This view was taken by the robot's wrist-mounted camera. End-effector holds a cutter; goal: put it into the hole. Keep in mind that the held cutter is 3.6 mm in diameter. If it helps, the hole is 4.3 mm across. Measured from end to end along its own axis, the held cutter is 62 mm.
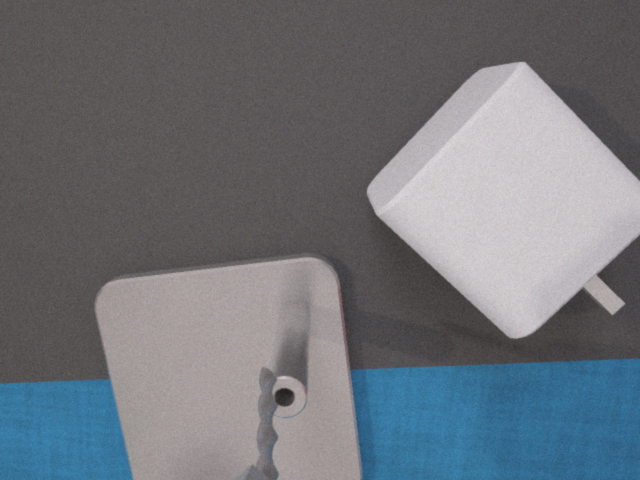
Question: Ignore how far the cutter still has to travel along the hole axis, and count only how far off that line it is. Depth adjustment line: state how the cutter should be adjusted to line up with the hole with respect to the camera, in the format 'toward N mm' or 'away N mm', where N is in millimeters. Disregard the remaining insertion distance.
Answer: away 7.3 mm

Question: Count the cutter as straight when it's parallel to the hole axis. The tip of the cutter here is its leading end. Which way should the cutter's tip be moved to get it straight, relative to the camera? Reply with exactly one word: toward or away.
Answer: away

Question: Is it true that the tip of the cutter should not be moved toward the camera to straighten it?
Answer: Yes

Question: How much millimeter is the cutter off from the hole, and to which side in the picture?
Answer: 4.0 mm to the left

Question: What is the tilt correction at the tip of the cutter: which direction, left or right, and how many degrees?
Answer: Right, 5°

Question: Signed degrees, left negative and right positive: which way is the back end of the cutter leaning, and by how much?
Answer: +5°
